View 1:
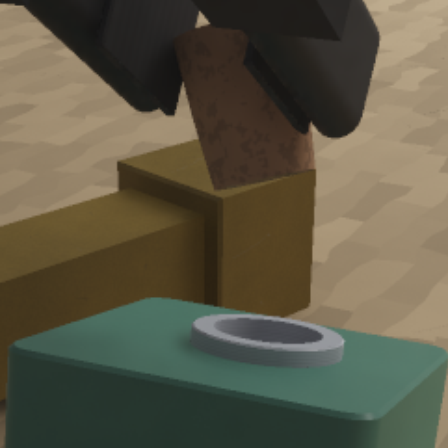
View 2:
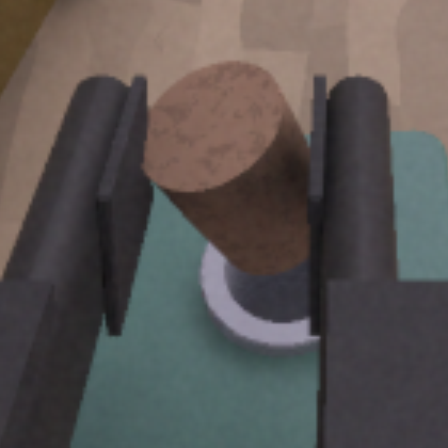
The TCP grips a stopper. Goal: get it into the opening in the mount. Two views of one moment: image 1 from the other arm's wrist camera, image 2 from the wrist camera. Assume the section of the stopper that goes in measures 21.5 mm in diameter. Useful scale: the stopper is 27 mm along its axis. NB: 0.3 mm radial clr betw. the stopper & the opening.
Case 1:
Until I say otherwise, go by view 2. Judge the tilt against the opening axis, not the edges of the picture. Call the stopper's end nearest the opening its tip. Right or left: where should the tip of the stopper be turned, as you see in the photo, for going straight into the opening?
left
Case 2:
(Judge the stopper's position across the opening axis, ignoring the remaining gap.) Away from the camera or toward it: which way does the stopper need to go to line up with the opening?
away
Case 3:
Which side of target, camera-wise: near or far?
Near.
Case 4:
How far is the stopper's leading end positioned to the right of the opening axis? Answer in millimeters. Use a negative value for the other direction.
-1
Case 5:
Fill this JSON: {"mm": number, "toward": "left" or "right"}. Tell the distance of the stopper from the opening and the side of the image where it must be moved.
{"mm": 1, "toward": "right"}
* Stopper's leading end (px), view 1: (264, 179)
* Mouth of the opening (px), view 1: (268, 330)
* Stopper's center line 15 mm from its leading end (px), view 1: (248, 95)
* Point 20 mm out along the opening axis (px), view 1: (279, 228)
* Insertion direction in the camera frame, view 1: [-0.11, 0.93, 0.36]
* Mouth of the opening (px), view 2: (285, 267)
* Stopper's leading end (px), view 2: (276, 221)
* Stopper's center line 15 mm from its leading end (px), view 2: (240, 168)
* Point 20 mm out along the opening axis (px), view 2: (282, 203)
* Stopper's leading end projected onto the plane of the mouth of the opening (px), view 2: (281, 316)
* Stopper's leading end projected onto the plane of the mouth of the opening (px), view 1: (248, 337)
